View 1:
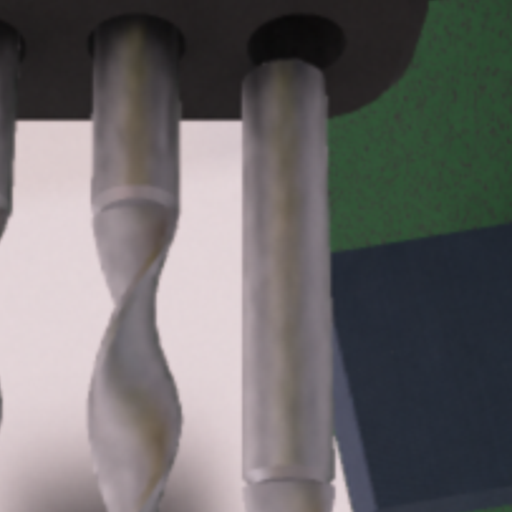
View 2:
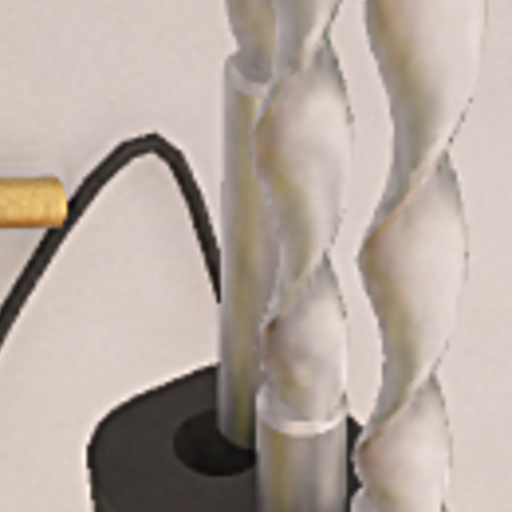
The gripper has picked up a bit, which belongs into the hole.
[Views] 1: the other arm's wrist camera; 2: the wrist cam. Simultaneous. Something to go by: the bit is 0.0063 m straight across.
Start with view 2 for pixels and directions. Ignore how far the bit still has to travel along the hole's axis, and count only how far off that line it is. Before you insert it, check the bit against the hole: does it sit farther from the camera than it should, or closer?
Farther

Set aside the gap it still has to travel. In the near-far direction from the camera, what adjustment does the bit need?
Move it nearer the camera.

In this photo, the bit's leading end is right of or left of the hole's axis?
Right

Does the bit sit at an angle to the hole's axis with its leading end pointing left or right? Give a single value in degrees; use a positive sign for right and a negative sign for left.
-3

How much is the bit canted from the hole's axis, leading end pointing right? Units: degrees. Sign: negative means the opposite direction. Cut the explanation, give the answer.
-3
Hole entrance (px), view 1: (296, 45)
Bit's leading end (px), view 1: (283, 77)
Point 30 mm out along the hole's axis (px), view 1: (315, 423)
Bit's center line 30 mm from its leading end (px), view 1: (288, 452)
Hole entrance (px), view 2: (220, 442)
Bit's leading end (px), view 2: (258, 427)
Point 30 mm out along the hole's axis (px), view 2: (204, 112)
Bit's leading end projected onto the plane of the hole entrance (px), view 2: (258, 432)
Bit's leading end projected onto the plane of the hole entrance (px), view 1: (283, 71)

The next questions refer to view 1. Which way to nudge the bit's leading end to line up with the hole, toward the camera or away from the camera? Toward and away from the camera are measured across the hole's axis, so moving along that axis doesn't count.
Toward
